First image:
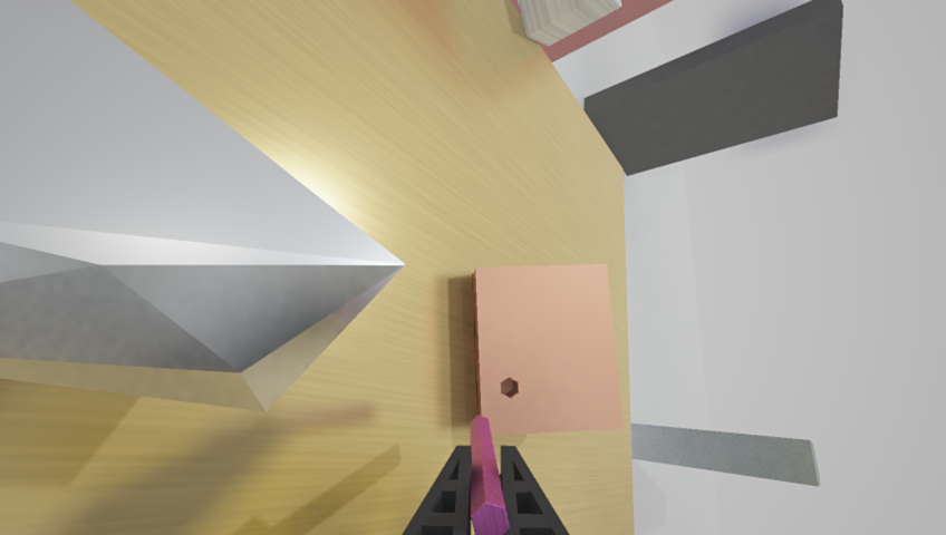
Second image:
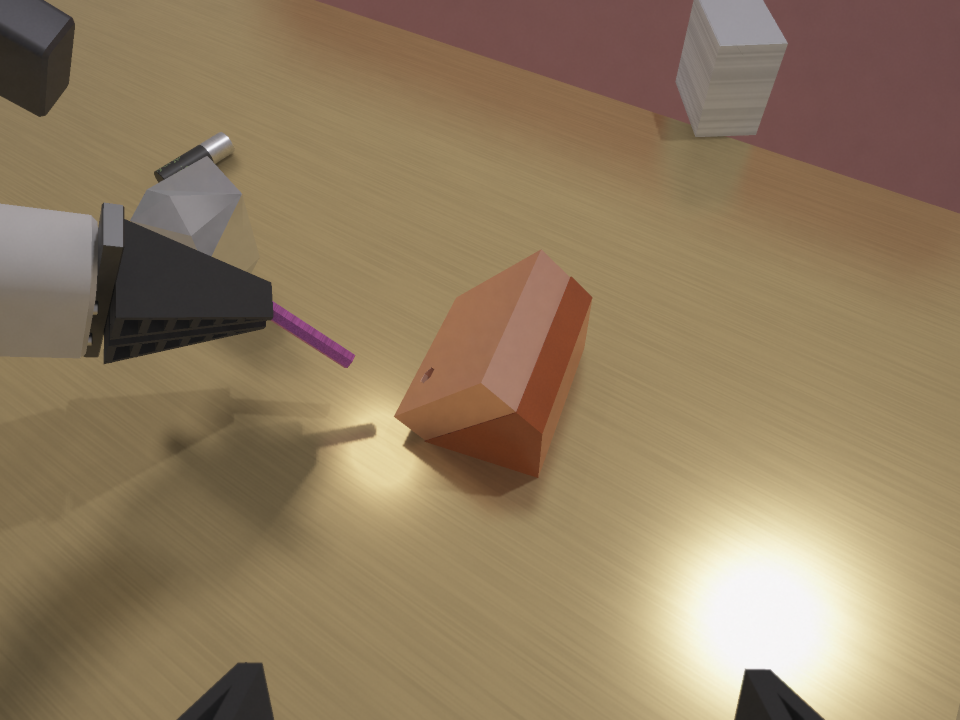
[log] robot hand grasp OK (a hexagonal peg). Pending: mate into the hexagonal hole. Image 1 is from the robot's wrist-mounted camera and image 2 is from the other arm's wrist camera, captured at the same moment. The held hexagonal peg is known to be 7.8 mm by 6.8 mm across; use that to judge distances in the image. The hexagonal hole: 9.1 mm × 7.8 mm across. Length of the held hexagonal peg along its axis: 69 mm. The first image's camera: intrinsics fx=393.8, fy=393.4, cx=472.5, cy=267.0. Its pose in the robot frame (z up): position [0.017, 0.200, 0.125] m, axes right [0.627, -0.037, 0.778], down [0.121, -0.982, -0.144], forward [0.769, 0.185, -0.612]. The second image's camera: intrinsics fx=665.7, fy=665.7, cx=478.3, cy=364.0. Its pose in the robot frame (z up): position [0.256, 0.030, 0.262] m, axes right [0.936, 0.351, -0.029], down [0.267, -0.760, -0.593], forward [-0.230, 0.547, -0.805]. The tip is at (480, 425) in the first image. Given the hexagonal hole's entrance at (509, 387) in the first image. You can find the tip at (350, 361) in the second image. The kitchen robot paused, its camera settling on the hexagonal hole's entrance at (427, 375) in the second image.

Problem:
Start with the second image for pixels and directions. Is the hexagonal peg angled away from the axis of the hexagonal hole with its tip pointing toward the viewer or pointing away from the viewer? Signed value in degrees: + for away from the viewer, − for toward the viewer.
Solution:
-1
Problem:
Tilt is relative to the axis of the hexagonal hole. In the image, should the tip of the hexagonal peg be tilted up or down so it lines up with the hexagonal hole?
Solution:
down
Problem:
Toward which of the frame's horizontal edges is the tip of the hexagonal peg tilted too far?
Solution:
Toward the top edge
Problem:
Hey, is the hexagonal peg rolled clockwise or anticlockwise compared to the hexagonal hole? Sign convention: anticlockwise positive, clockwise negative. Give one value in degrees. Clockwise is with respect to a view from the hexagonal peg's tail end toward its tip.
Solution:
11
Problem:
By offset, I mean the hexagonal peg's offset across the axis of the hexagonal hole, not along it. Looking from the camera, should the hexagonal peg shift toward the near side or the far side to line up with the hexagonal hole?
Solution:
Near side
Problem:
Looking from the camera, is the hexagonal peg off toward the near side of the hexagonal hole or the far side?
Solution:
Far side
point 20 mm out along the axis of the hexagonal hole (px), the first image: (517, 393)
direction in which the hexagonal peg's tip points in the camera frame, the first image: [-0.01, 0.13, 0.99]
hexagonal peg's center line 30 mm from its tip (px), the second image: (291, 323)
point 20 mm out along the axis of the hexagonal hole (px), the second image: (393, 347)
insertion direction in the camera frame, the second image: [0.71, 0.60, 0.37]
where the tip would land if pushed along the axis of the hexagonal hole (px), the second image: (399, 399)
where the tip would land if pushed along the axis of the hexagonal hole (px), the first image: (475, 412)
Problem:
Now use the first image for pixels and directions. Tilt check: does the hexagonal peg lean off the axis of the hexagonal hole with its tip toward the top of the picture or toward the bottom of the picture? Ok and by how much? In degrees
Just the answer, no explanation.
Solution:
up, 3 degrees
